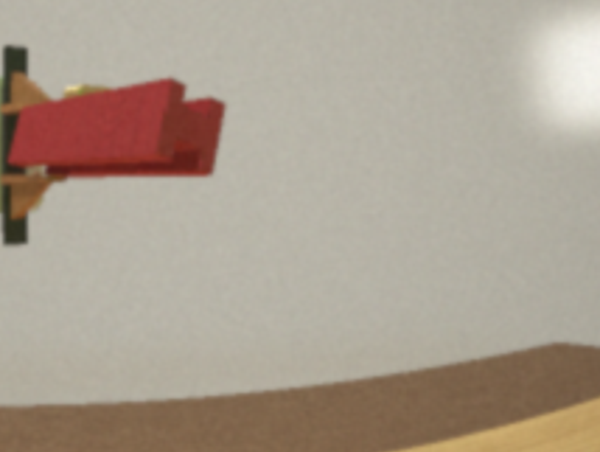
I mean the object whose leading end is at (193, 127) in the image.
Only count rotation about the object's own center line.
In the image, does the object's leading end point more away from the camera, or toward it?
Toward
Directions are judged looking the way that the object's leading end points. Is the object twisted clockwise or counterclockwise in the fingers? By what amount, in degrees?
15° counterclockwise
